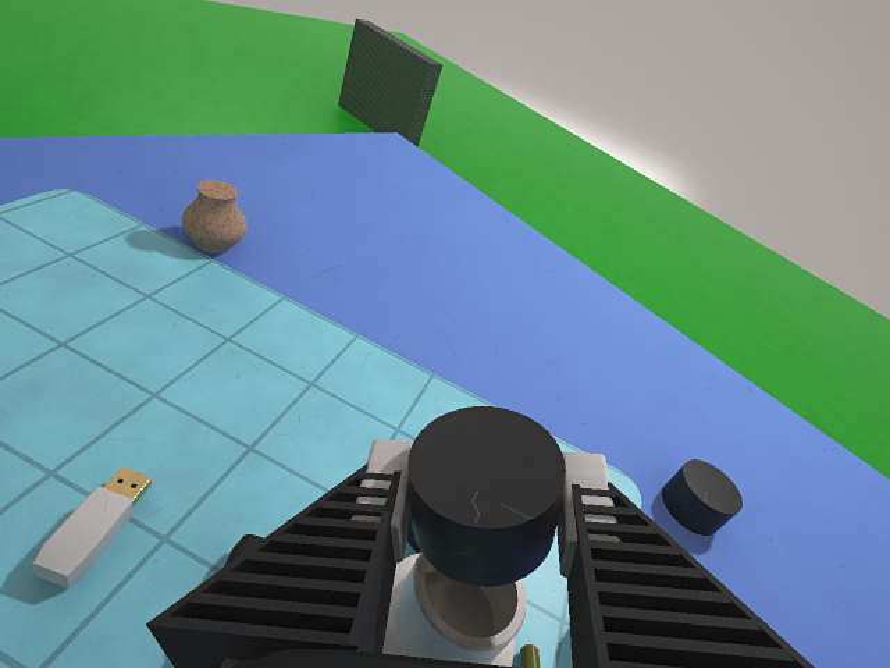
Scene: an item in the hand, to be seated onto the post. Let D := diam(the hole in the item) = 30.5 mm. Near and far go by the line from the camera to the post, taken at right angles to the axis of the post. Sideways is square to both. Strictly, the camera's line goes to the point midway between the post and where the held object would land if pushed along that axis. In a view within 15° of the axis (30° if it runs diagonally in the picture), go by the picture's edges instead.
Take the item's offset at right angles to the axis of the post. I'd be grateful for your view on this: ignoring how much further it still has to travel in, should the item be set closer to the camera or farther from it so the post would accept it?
closer
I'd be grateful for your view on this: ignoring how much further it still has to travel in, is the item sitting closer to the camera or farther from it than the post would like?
farther
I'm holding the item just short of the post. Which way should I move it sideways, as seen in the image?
Right.
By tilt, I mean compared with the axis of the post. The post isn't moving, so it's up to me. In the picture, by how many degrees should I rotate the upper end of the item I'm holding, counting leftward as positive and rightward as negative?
-17°
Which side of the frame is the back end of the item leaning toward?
Left
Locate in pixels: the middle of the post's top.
(471,585)
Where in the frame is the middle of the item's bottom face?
(483,519)
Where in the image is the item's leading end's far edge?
(513,471)
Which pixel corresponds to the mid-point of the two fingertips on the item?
(485,465)
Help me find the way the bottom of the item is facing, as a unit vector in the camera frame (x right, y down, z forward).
[0.01, 0.81, 0.58]
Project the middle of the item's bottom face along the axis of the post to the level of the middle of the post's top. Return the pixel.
(462,551)
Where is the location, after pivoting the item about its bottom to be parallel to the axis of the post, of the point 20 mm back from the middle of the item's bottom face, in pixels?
(516,469)
